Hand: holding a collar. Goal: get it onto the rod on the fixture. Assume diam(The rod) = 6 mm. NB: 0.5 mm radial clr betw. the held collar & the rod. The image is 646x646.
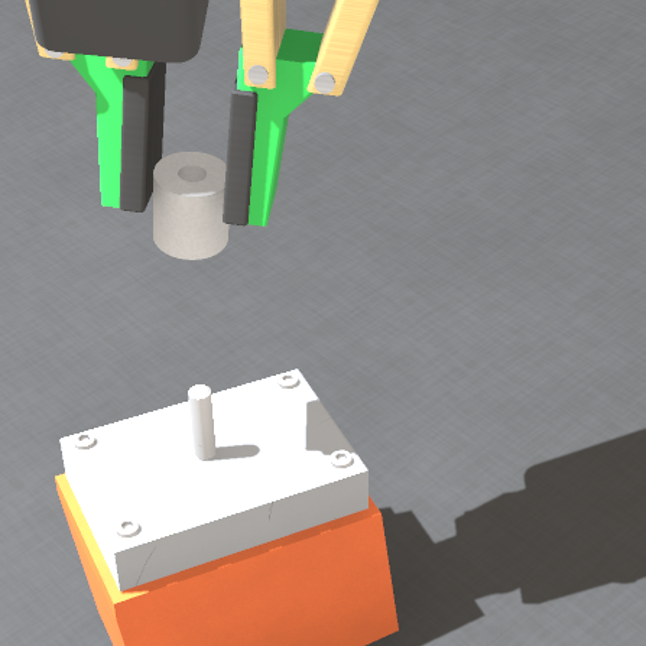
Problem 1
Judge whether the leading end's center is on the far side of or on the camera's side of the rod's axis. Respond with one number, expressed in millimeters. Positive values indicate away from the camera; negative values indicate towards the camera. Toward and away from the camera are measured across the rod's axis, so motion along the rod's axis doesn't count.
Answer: +6
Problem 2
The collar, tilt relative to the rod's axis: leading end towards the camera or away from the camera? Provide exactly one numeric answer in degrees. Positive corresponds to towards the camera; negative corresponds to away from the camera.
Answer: -4.6
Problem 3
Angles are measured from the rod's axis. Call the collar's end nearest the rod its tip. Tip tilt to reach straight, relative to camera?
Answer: 4.6° toward the camera.
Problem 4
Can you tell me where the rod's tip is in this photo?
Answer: [199, 389]
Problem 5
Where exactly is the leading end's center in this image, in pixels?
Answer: [190, 237]
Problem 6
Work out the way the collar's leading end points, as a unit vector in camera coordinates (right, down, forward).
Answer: [-0.13, 0.74, 0.66]
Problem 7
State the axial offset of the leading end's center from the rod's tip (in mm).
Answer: 44
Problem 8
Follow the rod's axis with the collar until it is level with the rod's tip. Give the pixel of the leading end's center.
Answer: [203, 374]
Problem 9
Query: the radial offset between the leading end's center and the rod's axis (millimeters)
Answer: 6
